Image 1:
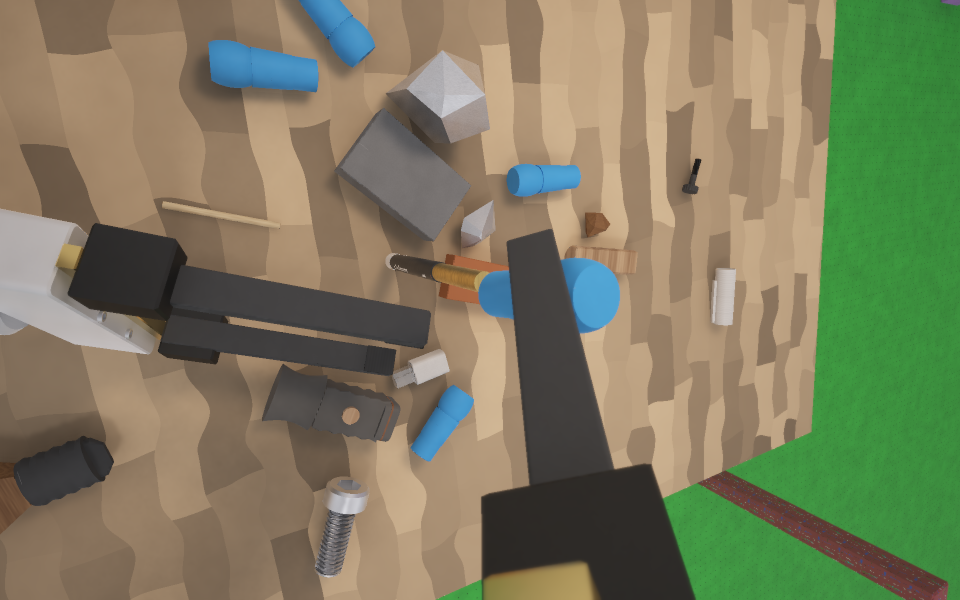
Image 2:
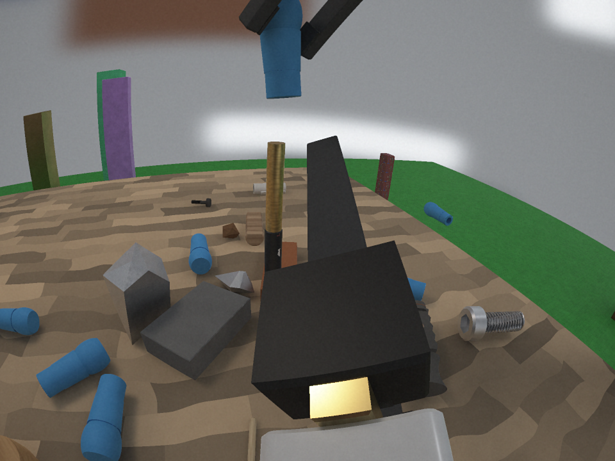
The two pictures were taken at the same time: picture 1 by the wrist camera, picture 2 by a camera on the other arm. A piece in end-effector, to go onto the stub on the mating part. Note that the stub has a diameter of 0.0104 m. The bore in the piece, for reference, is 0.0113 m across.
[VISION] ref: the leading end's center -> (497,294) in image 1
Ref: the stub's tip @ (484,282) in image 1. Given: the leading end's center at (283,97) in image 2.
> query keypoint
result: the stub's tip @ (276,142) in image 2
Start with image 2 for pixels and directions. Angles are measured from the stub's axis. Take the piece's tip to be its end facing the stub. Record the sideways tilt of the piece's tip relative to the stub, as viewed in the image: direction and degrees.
Right, 6.9°
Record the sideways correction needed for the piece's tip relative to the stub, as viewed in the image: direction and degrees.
Left, 6.9°
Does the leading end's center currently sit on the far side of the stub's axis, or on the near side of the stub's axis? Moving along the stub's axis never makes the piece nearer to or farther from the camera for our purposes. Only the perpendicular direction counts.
Near side
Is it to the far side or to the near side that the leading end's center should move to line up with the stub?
Far side
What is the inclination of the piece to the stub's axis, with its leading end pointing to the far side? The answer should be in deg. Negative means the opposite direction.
-3.2
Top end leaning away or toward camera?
away
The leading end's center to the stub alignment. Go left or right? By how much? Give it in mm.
Left, 3 mm
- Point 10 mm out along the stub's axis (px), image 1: (494,284)
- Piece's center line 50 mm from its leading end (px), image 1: (579,295)
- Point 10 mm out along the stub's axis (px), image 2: (277,125)
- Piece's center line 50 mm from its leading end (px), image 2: (279,11)
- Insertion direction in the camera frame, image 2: [-0.07, 0.90, 0.43]
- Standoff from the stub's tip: 27 mm
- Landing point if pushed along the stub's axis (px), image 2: (281,144)
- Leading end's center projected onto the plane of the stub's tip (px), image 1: (470,286)
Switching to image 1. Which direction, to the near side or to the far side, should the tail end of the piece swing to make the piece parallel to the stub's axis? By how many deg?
Near side, 2.5 degrees
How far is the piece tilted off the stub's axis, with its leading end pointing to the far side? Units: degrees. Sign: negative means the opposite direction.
-2.5
